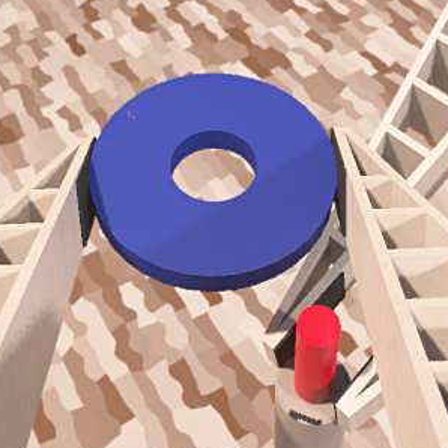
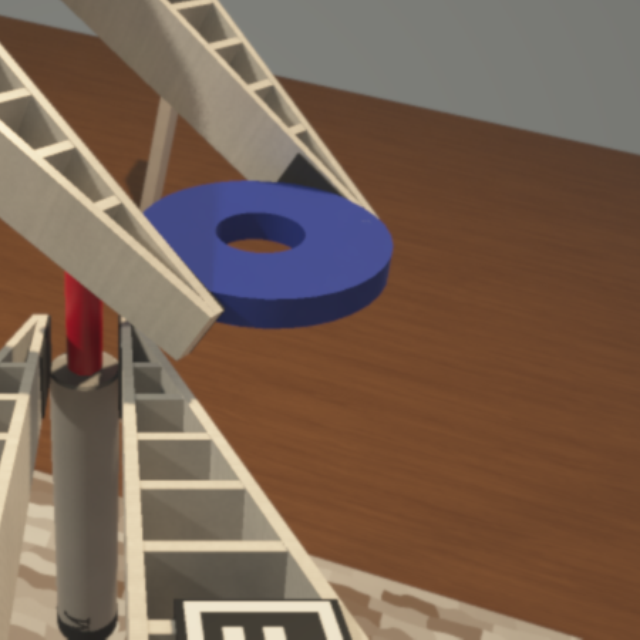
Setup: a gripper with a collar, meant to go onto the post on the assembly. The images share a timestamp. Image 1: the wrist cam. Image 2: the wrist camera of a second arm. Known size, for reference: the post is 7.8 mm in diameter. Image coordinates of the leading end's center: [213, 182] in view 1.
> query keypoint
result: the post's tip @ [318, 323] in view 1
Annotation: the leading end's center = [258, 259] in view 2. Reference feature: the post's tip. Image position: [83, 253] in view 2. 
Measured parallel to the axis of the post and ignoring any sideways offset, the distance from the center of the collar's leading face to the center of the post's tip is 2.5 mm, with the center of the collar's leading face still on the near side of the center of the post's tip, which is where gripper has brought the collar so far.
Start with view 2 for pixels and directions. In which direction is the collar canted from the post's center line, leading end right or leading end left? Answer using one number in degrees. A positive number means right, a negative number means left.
1.9

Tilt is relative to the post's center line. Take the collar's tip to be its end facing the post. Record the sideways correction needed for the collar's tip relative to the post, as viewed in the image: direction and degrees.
Left, 1.9°

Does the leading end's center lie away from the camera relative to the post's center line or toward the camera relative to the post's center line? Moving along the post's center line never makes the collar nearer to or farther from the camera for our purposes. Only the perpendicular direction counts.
Toward

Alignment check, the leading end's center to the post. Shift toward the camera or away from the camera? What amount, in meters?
Away, 0.0046 m

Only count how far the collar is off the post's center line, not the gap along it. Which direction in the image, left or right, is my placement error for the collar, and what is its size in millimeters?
Right, 33.5 mm

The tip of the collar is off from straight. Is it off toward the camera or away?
away

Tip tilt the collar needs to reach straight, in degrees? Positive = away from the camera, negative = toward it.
-2.3°
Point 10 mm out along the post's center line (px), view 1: [321, 296]
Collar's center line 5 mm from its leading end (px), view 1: [213, 167]
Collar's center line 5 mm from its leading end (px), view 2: [259, 236]
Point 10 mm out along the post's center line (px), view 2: [83, 206]
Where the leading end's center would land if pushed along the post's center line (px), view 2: [257, 271]
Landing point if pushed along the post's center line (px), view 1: [214, 189]

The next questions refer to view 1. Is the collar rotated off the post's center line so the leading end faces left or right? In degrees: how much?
Left, 3.0°
